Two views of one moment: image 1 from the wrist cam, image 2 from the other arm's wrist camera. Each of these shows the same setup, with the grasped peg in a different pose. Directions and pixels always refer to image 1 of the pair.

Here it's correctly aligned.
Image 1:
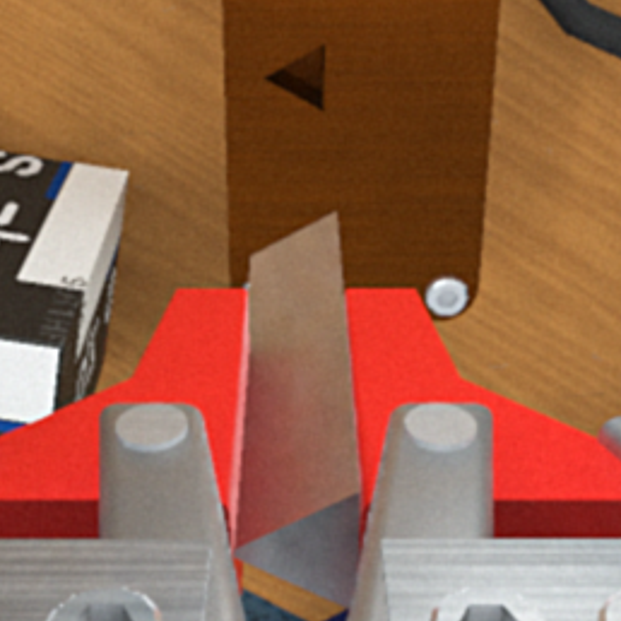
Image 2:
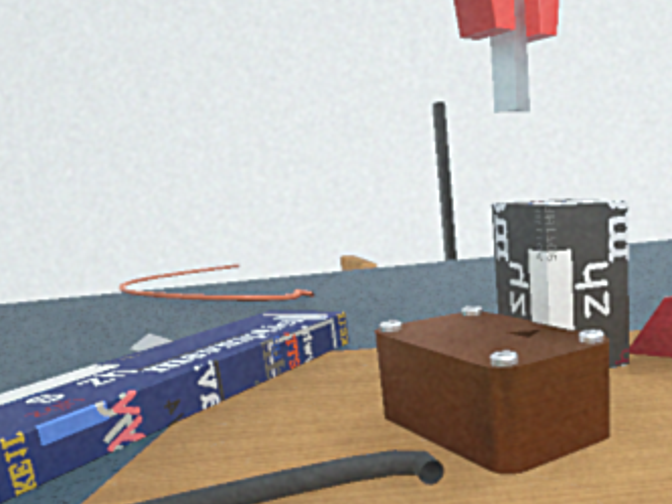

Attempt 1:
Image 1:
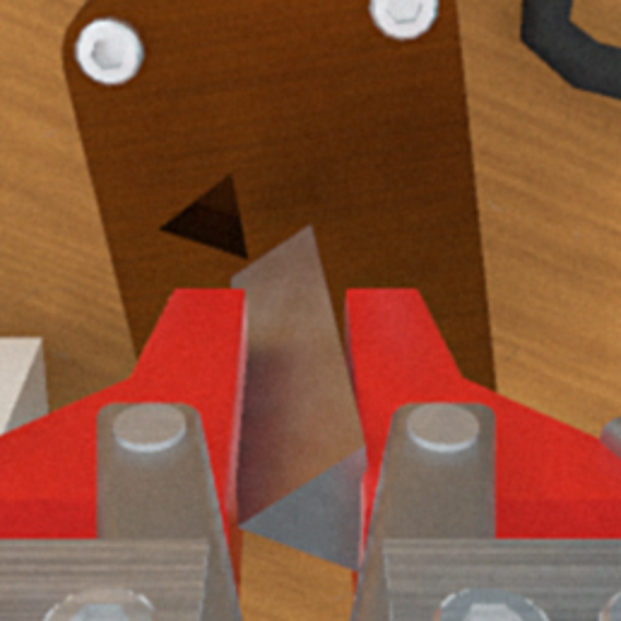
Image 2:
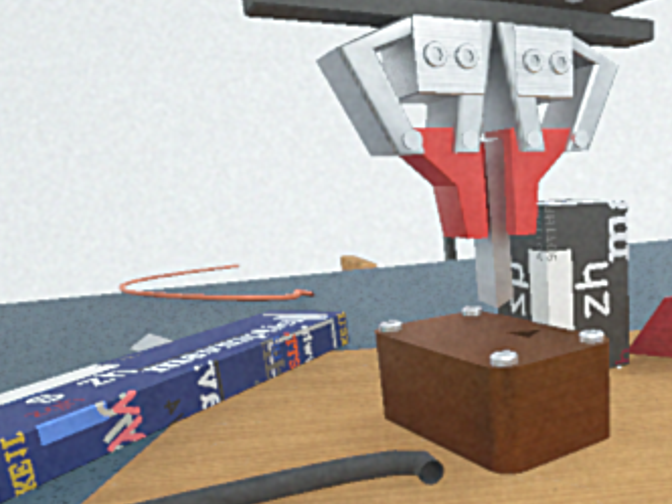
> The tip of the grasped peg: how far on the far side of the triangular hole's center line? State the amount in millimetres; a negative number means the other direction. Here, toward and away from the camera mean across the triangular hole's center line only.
+0.3
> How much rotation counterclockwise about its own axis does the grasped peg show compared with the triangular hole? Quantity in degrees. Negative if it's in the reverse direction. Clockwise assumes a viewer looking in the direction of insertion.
-4.9
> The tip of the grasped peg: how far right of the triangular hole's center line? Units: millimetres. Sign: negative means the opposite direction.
+8.4
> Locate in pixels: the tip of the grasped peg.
[286, 272]
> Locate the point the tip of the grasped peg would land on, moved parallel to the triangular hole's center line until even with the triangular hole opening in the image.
[287, 230]

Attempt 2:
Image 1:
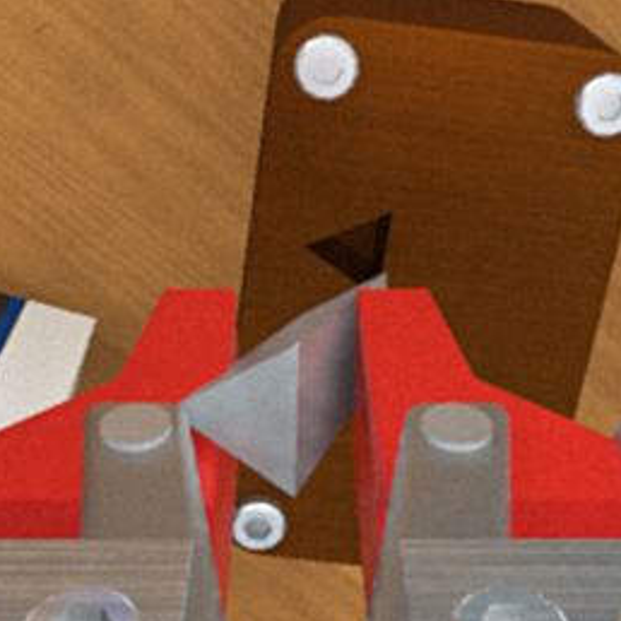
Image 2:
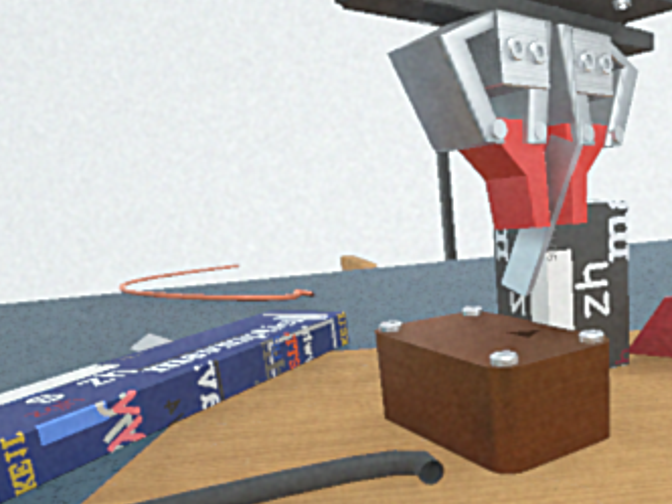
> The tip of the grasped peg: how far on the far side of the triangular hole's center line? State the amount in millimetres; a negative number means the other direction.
+2.0
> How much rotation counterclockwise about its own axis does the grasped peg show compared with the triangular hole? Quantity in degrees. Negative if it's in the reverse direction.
+7.8
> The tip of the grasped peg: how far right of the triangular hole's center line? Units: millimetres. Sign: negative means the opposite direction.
-1.1
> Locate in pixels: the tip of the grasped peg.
[357, 318]
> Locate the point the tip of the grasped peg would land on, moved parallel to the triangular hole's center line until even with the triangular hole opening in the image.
[350, 269]

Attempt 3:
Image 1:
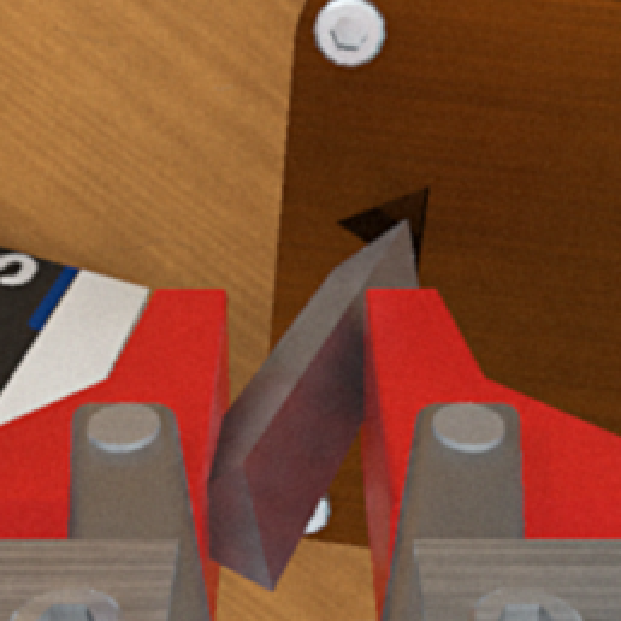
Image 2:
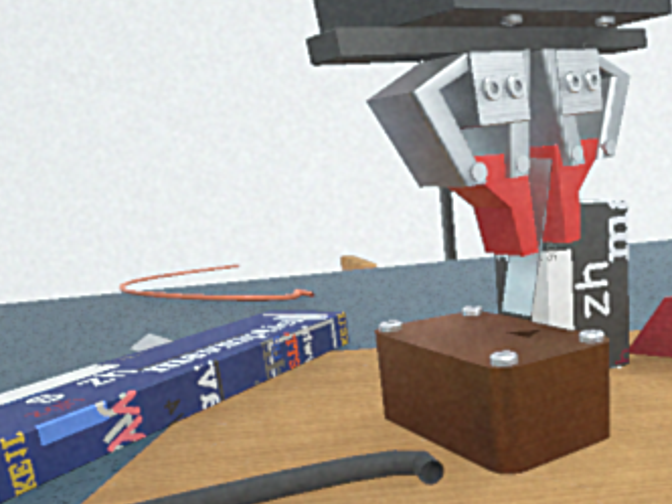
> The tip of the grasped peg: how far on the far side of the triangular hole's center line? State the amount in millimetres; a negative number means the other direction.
+1.6
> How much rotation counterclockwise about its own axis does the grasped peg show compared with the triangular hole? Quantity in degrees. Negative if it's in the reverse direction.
+16.4
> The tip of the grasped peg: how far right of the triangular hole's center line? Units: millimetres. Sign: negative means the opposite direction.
-0.4
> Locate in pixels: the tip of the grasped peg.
[387, 266]
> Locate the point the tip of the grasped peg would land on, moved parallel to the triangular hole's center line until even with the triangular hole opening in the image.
[389, 242]
